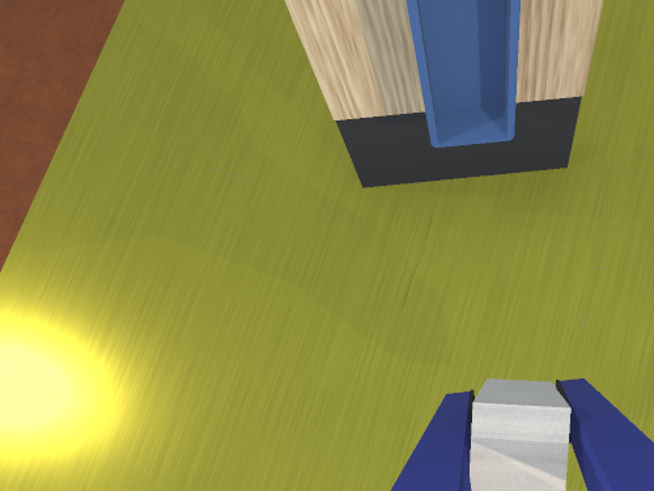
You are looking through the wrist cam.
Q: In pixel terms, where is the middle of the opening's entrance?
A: x=467, y=62

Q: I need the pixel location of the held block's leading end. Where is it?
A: x=520, y=390

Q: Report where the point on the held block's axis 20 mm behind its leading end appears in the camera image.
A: x=515, y=472

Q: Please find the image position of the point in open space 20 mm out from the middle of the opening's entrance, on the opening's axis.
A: x=476, y=138

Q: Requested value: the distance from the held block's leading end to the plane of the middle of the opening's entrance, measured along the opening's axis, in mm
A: 75 mm

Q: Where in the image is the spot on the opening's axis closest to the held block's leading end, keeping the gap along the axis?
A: x=501, y=373

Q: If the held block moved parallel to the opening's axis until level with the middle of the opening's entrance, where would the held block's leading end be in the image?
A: x=489, y=113

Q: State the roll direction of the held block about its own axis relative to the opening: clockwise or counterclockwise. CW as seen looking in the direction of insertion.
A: Counterclockwise

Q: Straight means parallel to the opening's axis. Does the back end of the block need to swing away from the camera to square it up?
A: No

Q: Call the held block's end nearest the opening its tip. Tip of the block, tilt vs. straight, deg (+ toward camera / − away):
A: 18°

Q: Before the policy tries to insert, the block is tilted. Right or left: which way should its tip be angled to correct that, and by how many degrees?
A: Left, 9 degrees

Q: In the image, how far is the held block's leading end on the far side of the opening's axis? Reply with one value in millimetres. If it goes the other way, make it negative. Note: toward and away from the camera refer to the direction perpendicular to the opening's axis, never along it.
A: +19

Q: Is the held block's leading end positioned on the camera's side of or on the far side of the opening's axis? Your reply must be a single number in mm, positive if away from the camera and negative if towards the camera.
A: +19

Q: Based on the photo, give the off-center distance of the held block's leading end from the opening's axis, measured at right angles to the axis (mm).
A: 19 mm
